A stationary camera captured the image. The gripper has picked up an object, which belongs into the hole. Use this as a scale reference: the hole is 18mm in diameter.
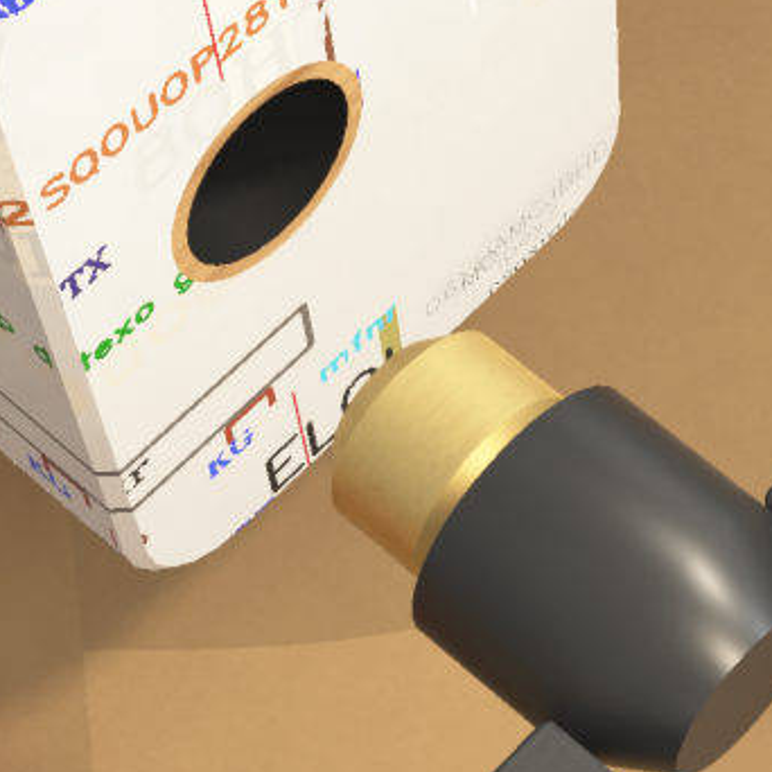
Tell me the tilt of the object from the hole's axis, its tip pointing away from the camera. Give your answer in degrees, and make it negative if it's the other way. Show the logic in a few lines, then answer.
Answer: If it were straight, the object would be seen about 67° from end-on
It's seen about 67° from end-on
Its tail end leans 67 - 67 = 0°
Final answer: 0

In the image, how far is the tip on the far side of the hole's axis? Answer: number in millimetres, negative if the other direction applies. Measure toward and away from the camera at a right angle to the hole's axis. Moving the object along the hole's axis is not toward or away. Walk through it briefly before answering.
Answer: Tip at (388, 404), hole at (268, 172)
Gap along the axis ≈ 20.8 mm
Pushed straight in, it lands at (200, 252)
Its miss has a component of 3.3 px closer to the camera
Scale that way ≈ 5.82 px/mm
Offset = 3.3 / 5.82 = 0.6 mm
Final answer: -0.6

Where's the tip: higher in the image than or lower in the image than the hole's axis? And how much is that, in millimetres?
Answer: lower, 8.3 mm

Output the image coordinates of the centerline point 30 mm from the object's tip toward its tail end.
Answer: (677, 639)

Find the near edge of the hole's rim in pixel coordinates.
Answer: (227, 137)

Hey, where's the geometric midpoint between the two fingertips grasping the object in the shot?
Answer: (657, 625)

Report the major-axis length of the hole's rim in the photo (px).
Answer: 225 px

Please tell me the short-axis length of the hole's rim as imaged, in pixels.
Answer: 104 px

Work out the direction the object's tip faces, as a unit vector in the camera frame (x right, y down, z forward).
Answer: [-0.74, -0.59, 0.31]
